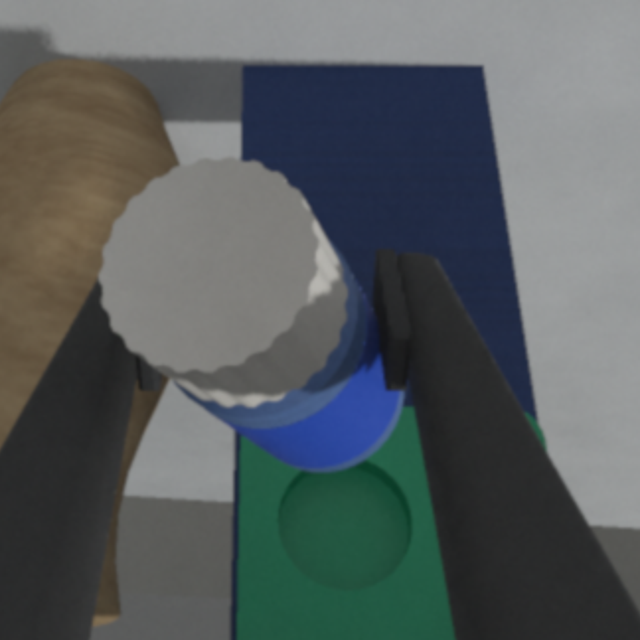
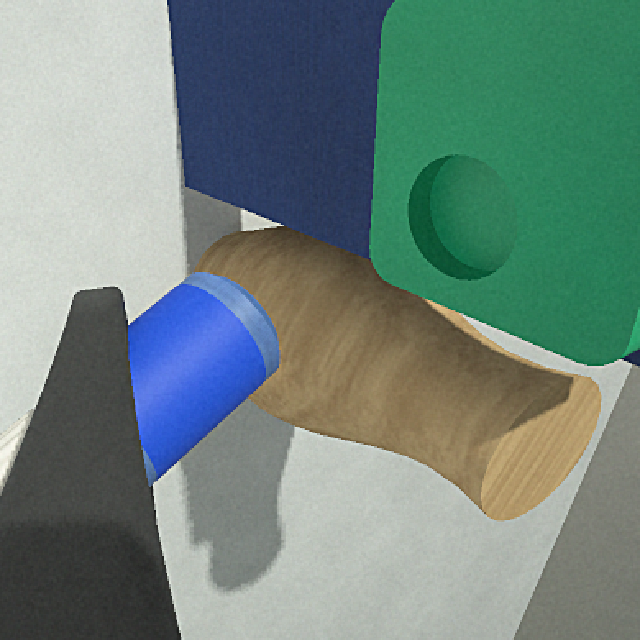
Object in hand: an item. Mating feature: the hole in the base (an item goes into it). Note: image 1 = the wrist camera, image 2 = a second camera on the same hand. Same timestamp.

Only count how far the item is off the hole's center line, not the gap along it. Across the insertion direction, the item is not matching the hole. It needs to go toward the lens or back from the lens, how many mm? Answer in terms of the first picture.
Toward the lens, 2.9 mm.
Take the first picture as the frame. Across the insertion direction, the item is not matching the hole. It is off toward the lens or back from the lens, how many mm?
Back from the lens, 2.9 mm.
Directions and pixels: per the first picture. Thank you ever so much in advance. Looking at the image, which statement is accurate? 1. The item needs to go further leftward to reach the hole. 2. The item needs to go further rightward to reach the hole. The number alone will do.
2
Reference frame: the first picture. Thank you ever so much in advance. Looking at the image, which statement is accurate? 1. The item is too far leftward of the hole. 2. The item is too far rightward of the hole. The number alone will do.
1
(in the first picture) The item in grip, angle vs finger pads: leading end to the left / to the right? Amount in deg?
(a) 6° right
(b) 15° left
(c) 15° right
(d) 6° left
c
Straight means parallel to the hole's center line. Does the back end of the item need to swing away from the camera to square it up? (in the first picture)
Yes
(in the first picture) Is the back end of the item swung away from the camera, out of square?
No
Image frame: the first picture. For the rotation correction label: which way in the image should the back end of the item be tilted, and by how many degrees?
Right, 13°
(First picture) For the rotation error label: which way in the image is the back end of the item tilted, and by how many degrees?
Left, 13°
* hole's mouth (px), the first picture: (345, 520)
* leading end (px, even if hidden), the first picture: (326, 393)
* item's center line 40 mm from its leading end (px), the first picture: (229, 286)
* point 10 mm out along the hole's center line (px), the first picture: (349, 501)
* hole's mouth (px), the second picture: (458, 219)
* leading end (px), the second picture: (238, 317)
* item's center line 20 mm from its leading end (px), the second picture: (146, 397)
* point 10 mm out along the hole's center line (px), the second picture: (413, 236)
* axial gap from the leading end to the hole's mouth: 42.1 mm
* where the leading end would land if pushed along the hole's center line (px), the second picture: (436, 240)
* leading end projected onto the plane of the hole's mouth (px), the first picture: (313, 496)
